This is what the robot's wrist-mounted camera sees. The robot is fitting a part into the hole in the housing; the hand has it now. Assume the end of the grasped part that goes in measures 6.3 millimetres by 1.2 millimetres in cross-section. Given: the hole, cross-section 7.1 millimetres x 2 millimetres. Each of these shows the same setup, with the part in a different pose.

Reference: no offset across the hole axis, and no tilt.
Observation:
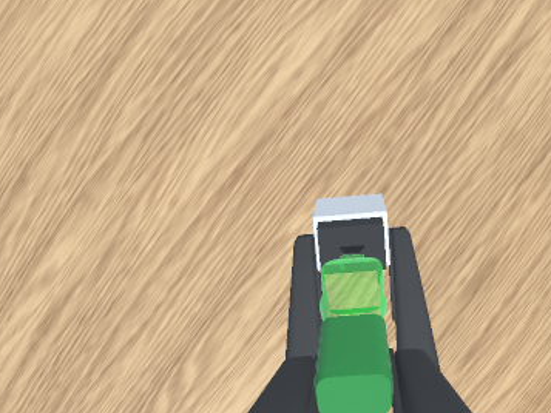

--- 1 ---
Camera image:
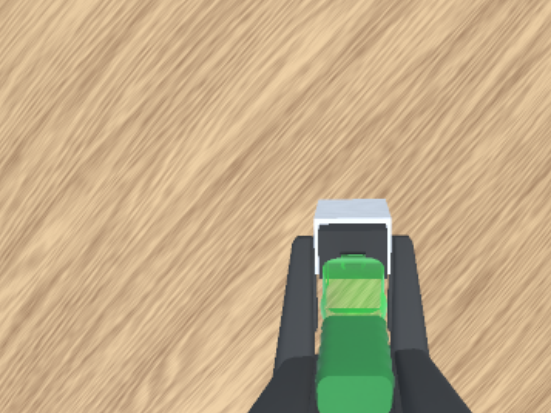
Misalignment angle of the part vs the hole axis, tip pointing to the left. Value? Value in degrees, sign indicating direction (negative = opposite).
0
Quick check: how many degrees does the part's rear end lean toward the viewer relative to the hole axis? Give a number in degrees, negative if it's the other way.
0
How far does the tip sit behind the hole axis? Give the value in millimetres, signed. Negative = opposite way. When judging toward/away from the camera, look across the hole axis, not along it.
0.3
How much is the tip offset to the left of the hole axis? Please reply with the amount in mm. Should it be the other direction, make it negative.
0.0
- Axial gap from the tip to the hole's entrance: 0.2 mm

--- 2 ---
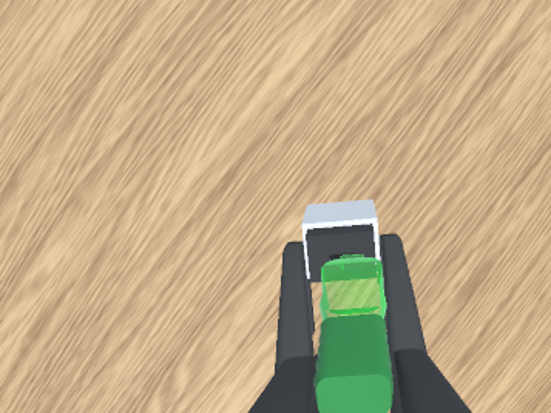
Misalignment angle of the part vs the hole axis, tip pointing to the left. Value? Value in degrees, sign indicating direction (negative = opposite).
0
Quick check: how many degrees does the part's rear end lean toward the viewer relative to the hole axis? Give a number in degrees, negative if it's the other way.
0
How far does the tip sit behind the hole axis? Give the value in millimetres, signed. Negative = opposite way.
-1.1
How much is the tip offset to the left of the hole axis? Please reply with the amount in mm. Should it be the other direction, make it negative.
-2.9
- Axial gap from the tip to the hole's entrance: 2.8 mm

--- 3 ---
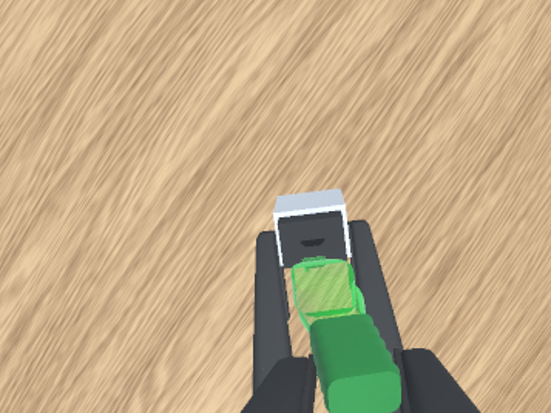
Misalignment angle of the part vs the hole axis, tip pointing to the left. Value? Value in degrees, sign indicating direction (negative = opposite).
6
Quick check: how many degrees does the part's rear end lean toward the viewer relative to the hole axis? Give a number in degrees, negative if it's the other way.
0
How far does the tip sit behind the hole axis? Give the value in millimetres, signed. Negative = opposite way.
1.4
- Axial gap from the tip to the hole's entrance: 11.0 mm

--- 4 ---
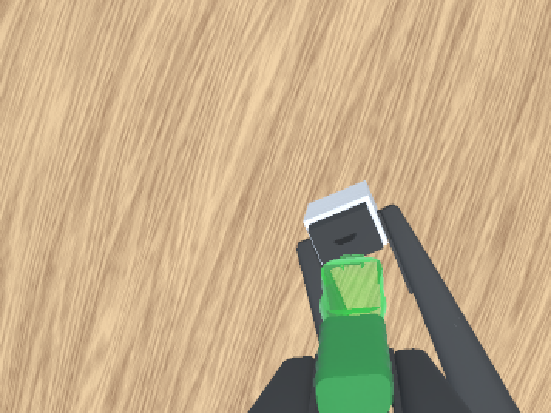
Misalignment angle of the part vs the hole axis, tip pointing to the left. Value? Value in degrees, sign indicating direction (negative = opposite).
0
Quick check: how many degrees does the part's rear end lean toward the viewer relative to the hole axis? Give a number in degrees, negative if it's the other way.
0
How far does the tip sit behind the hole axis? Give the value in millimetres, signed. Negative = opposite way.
0.3
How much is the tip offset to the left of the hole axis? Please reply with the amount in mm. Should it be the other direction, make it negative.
-1.8
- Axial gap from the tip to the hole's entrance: 15.3 mm

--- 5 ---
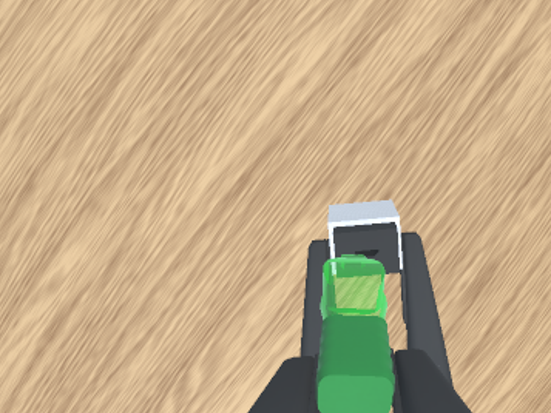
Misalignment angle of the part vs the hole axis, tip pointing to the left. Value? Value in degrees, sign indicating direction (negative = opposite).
-1
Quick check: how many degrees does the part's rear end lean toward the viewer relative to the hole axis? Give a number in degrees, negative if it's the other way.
-1
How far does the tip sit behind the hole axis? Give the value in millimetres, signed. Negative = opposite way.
-3.2
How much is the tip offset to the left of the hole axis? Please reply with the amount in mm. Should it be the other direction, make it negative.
4.0
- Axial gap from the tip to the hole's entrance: 11.6 mm

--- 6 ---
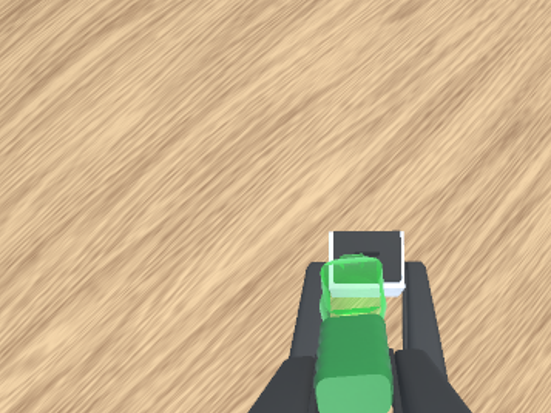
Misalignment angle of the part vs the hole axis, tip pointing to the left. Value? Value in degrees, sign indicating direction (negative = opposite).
0
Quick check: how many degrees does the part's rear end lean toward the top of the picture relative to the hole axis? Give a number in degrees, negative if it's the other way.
-27
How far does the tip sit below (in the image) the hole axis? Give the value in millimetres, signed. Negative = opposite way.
0.6
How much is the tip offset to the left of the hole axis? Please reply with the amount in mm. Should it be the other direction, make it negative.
4.1
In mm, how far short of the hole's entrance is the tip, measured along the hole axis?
Can't tell exactly when looking along the axis: probably 0 to 5 mm. A look from the side would settle it.

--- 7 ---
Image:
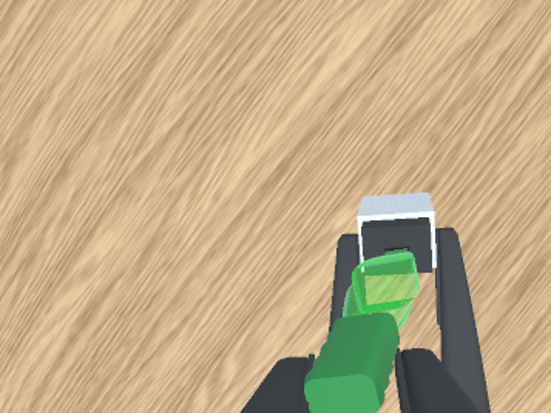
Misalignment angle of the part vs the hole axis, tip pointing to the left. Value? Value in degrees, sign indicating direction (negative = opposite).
-6
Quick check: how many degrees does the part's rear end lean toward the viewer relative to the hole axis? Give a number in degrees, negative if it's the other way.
-1
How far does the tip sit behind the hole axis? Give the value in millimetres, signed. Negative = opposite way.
0.0
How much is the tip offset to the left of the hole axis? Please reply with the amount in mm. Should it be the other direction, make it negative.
0.2
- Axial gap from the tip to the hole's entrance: 1.3 mm
